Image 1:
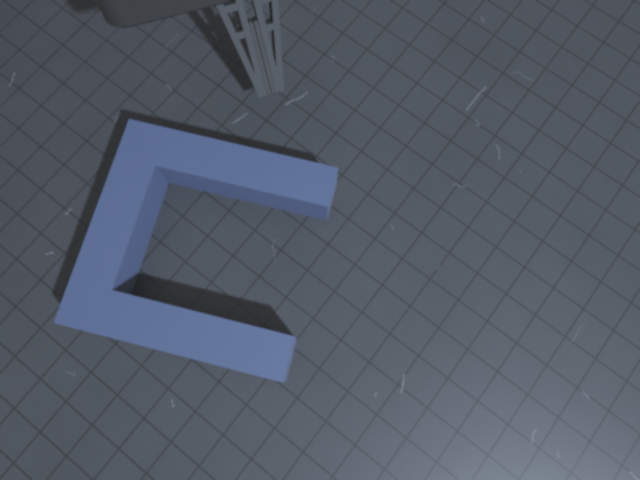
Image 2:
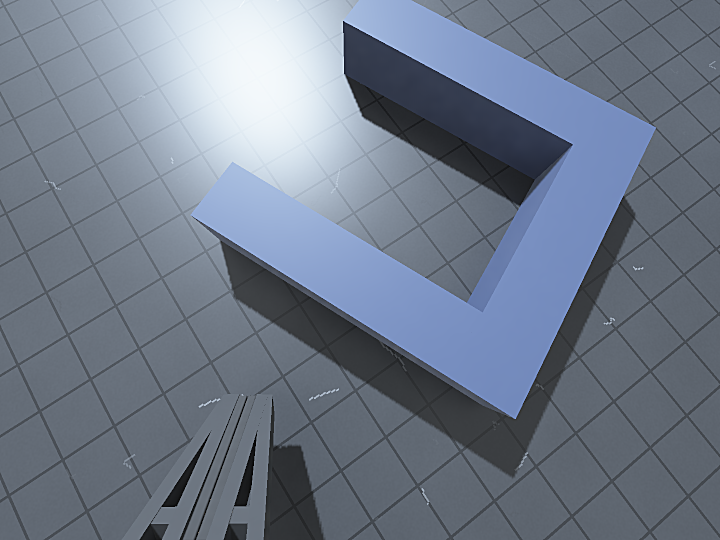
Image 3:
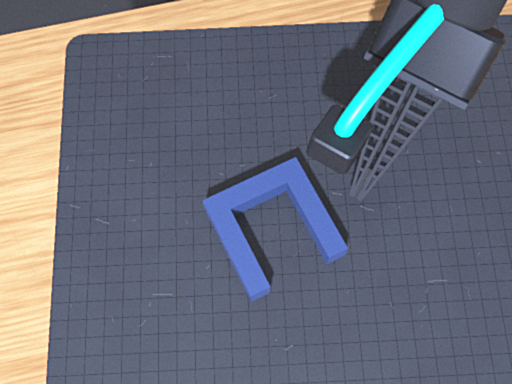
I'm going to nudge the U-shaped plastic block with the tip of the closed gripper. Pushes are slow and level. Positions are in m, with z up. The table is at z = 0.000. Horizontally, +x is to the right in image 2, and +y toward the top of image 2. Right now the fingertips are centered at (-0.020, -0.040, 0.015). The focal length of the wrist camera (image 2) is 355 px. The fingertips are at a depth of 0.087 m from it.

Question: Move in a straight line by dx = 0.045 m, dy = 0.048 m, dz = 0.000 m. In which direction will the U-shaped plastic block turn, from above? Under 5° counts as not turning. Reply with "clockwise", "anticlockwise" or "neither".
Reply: neither

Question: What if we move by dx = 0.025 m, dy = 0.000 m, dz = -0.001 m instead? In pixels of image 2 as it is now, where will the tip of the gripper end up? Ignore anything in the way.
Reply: (351, 403)

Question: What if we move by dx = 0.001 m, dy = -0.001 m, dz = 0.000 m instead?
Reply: (255, 407)
